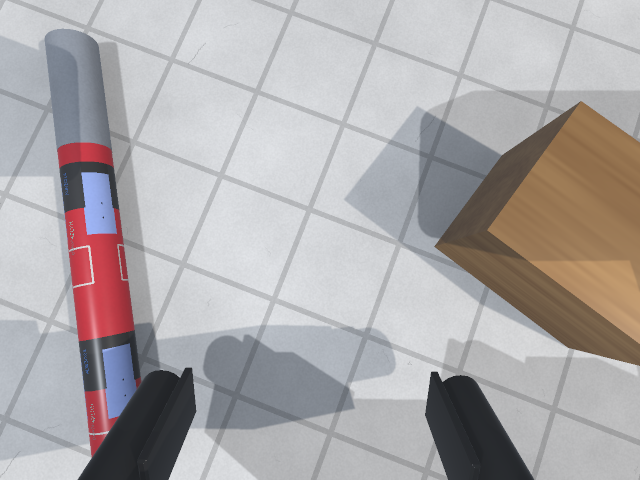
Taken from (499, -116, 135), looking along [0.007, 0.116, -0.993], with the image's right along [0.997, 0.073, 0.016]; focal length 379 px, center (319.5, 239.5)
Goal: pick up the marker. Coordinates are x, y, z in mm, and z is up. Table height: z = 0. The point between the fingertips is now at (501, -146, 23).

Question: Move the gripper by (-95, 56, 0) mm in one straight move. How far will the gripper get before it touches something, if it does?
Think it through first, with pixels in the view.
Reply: Path of the gripper's tip: (311, 391) to (8, 174)
Height above the table: 23 mm to 23 mm
Nothing is in the way.
Answer: All the way

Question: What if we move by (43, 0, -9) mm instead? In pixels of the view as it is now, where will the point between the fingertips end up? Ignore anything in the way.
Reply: (452, 393)
